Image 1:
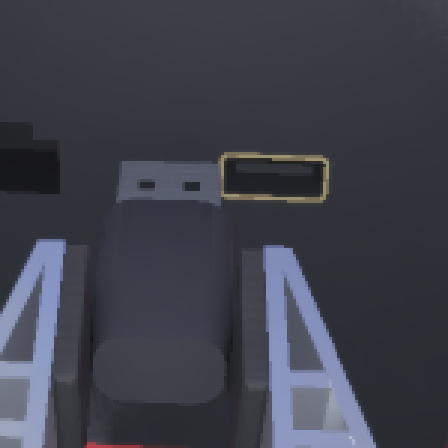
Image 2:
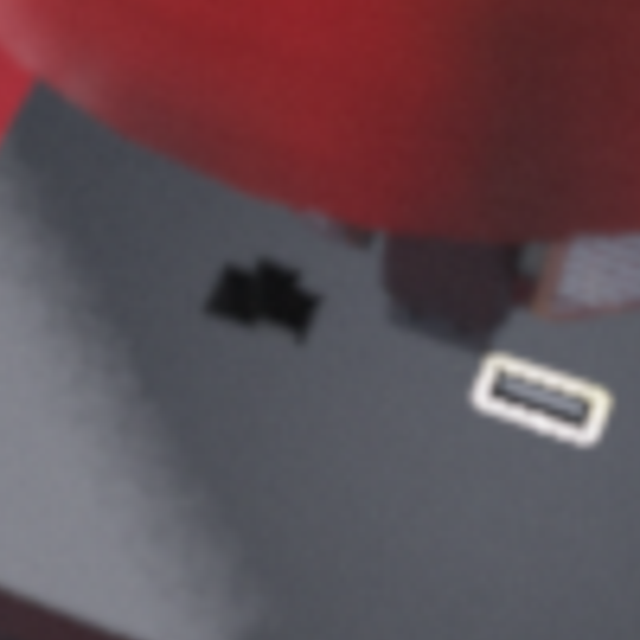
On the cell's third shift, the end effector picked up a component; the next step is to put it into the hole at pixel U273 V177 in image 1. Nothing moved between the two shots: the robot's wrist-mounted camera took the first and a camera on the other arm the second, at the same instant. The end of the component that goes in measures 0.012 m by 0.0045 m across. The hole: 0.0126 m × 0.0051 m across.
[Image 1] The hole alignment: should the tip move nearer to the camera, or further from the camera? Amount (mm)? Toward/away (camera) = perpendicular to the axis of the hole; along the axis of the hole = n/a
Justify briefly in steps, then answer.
Image 1: tip at (170, 177), hole at (273, 177)
Image 2: tip at (444, 324), hole at (541, 399)
Let g be the gap along the axis, d the offset away from image 1's camera, and s the offset to the right in image 1
s ≈ -12.7 mm
In image 1 it looks -0.8 mm out along the axis: 0.39 g + 0.92 d + 0.1 s = -0.8
In image 2 it looks 5.2 mm out along the axis: 0.49 g - 0.87 d - 0.06 s = 5.2
Solving: g = 5.7 mm, d = -1.9 mm
So: 1.9 mm further

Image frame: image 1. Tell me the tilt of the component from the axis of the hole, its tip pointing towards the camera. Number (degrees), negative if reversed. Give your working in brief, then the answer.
If it were straight, the component would be seen about 23° from end-on
It's seen about 32° from end-on
Its rear end leans 32 - 23 = 9° further from the camera, so its tip points nearer to the camera
So: 9

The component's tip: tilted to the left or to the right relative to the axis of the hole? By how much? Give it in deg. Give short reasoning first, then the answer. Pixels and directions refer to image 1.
Tip at (170, 177)
30 mm back along its center line: (161, 331)
If it were straight, that would be at (153, 292)
The difference has a component of 8.7 px to the right
At about 9.89 px/mm, that's 8.7 / 9.89 = 0.9 mm
Its rear end leans asin(0.9 / 30) = 2° that way, so its tip points to the left
So: 2° left

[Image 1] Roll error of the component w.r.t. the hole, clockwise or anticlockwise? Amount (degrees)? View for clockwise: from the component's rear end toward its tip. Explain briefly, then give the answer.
Across its tip, its midline runs from (121, 175) to (219, 178)
Matched to the hole, that would run from (121, 175) to (219, 178)
So it's rolled about 0°
So: 0°
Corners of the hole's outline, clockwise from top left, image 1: (224, 156), (325, 161), (321, 198), (222, 193)
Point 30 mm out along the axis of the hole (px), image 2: (579, 255)
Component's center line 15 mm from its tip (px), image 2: (453, 270)
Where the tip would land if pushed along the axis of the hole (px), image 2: (439, 349)
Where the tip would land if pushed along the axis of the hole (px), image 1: (173, 159)

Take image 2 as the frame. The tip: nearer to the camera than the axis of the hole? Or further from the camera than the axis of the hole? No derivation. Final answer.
Further

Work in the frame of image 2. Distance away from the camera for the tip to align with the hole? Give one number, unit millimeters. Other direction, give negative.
-3.5
